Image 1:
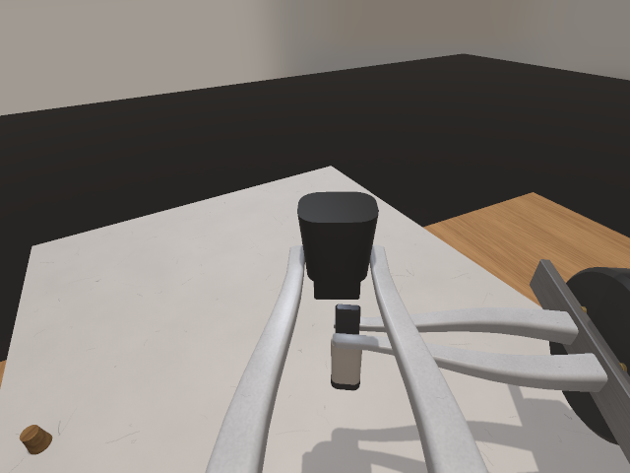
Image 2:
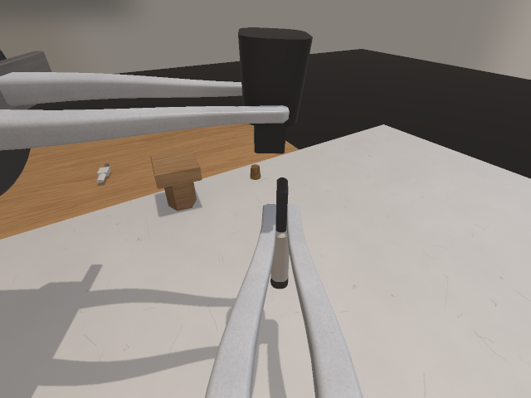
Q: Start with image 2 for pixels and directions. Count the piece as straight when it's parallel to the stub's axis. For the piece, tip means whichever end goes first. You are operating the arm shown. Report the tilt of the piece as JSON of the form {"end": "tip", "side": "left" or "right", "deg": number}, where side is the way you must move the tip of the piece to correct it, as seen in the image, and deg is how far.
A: {"end": "tip", "side": "right", "deg": 3}
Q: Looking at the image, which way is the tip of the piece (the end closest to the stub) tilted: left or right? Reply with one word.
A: left
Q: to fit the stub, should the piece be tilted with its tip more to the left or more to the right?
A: right
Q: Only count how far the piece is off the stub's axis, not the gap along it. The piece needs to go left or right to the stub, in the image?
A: Right
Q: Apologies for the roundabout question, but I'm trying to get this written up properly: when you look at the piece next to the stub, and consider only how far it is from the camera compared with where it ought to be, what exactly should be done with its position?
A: Move it closer to the camera
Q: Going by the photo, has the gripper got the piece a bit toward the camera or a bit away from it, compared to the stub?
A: A bit away from the camera, 5 mm.
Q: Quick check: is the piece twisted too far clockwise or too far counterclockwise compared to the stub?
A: counterclockwise
